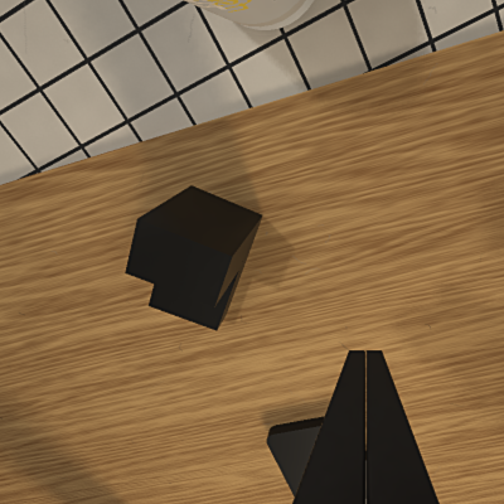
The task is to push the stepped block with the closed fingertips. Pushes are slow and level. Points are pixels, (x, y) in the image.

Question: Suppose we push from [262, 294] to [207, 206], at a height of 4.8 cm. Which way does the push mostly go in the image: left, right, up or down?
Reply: up

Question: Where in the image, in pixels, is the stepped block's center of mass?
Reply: [200, 255]

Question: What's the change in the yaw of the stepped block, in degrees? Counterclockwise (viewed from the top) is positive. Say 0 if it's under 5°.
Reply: 27
